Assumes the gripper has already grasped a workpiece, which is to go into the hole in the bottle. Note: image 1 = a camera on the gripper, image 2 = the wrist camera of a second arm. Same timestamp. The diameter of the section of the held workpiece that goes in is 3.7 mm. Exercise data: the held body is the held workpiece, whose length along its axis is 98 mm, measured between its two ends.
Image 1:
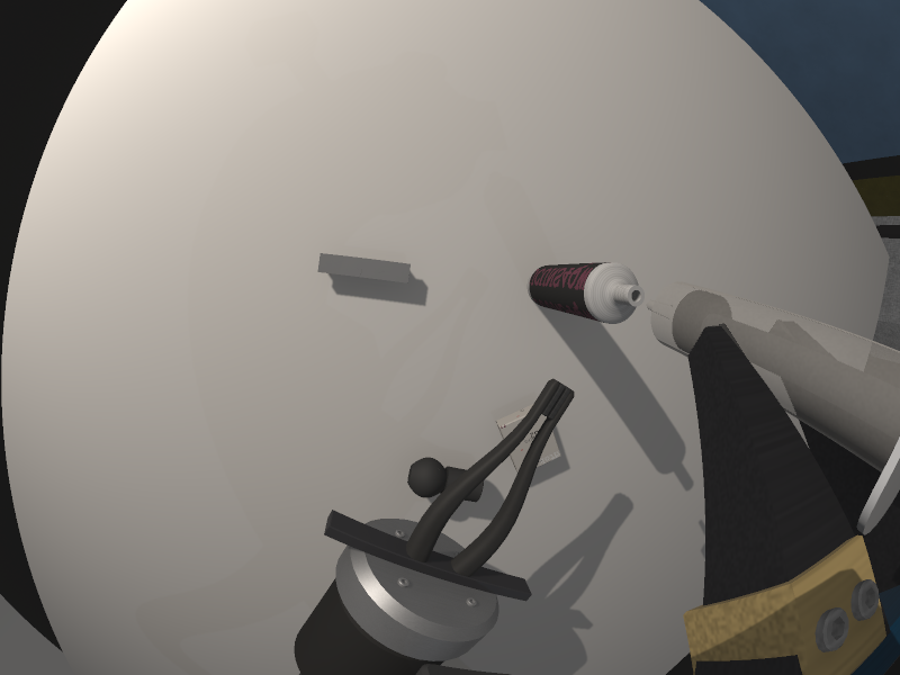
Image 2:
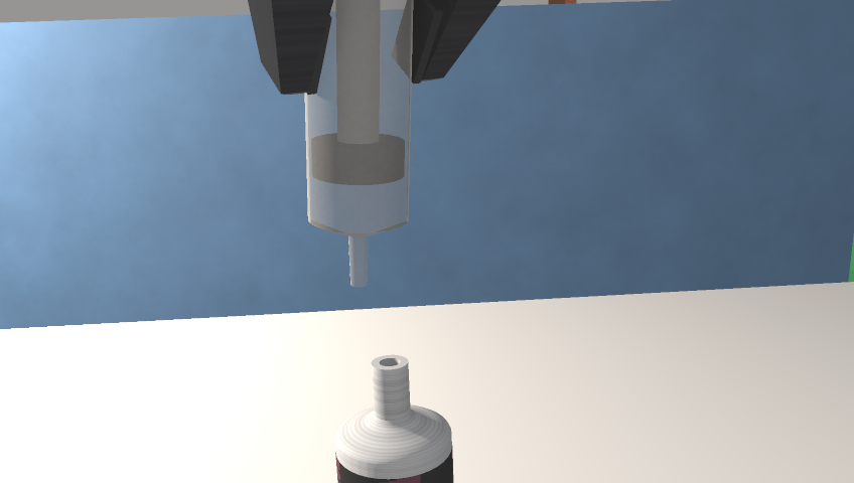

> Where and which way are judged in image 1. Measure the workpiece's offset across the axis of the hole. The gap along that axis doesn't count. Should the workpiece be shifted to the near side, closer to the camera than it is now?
No
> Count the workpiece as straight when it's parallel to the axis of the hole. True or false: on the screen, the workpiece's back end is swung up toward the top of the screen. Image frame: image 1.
False
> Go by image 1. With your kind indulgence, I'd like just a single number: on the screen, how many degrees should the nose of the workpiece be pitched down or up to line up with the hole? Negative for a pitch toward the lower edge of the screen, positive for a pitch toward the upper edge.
-6°
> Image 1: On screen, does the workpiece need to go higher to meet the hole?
Yes
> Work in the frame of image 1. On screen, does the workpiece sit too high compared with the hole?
No
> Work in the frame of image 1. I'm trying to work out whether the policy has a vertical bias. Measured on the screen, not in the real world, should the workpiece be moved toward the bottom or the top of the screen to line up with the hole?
Top
